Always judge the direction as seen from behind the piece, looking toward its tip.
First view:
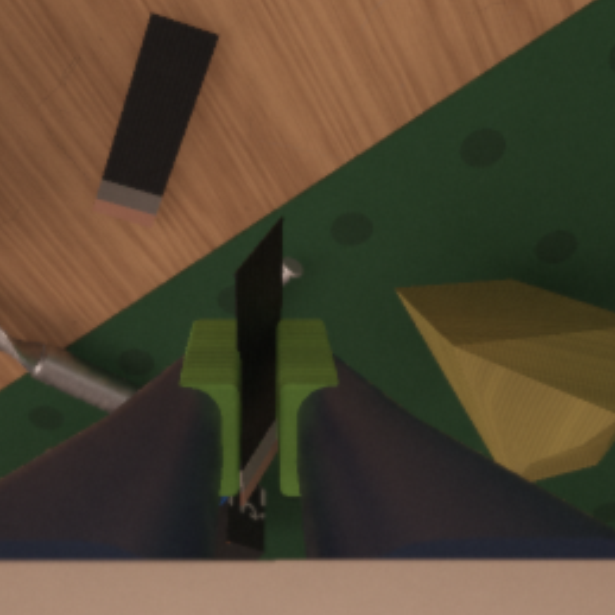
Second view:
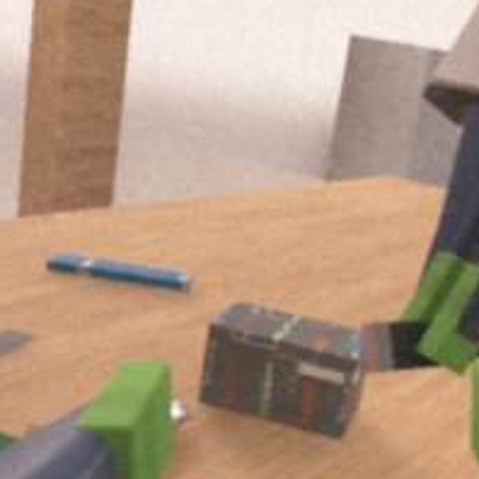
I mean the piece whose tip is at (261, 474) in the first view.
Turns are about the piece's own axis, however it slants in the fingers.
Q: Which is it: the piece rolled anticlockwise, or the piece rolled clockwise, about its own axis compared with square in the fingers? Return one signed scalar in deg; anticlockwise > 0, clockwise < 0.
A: -27
